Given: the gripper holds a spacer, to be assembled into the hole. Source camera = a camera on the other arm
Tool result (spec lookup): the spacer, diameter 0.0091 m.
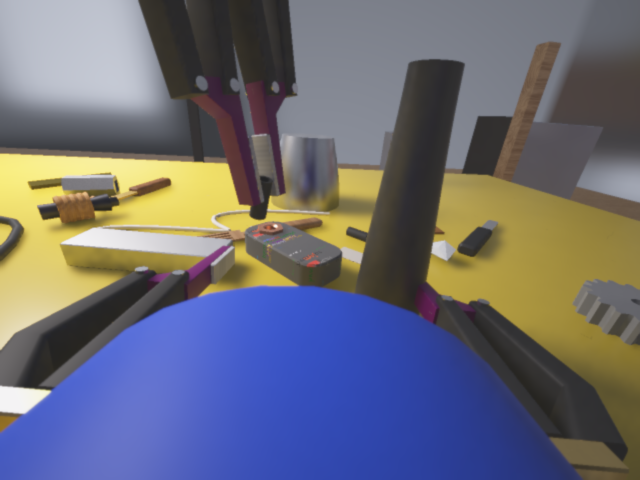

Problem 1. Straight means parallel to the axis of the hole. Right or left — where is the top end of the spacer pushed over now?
It is pushed over to the right.
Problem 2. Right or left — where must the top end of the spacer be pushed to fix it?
It must be pushed to the left.
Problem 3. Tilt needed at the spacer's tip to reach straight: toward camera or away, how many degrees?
Toward, 10°
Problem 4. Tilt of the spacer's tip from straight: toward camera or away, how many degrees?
Away, 10°
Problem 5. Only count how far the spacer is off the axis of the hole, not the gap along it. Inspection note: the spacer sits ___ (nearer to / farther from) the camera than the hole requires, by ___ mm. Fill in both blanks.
Nearer to, 58.5 mm
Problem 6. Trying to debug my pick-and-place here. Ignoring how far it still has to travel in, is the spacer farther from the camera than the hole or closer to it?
Closer
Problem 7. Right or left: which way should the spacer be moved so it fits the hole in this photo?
right
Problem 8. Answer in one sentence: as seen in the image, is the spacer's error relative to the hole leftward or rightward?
Its error is leftward.
